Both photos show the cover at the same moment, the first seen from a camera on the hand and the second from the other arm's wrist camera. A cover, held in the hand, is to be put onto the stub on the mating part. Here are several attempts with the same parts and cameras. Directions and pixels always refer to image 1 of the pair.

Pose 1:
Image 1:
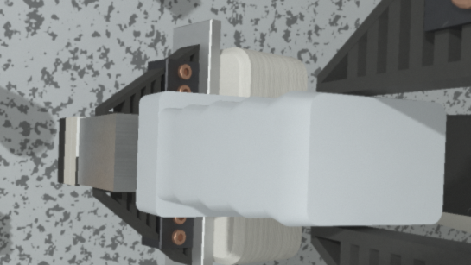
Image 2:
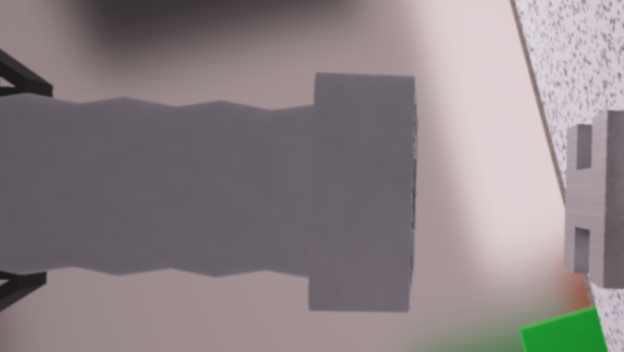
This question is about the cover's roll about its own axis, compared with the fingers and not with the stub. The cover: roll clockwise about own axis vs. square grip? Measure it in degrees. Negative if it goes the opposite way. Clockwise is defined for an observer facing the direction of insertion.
0.0
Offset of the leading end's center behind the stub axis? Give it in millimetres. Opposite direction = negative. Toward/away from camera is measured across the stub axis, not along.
0.0
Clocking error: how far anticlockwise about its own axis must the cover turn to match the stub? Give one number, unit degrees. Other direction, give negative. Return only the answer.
0.0
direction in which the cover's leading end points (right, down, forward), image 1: [-0.33, -0.02, 0.94]

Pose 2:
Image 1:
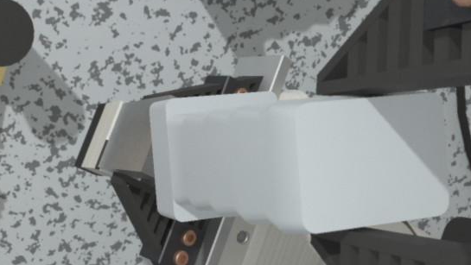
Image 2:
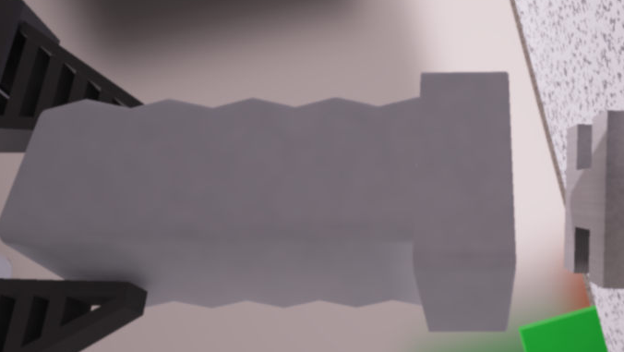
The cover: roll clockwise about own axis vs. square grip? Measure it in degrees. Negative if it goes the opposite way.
-7.2
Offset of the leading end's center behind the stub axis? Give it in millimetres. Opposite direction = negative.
-1.3
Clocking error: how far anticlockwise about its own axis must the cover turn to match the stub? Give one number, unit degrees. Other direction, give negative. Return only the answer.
-27.8
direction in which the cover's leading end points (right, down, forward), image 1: [-0.24, -0.02, 0.97]

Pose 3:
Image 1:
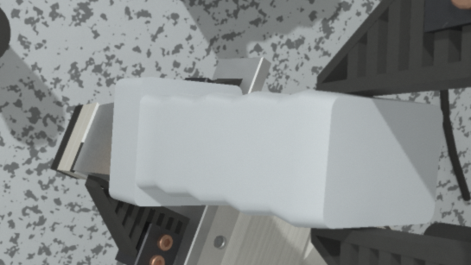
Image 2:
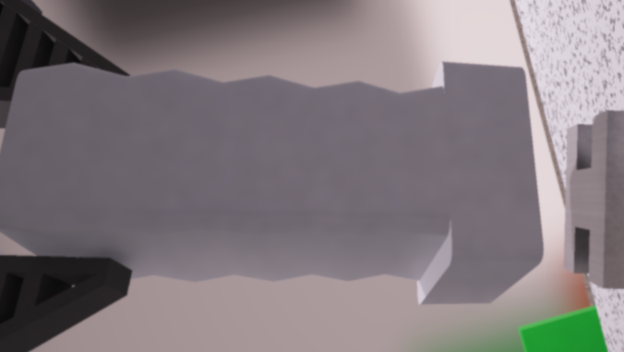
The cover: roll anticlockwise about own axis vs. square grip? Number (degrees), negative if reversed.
0.2
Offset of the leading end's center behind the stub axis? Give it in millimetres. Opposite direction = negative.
-6.4
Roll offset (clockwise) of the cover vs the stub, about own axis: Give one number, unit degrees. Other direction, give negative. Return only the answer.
-21.0
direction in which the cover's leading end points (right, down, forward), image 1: [-0.47, -0.08, 0.88]
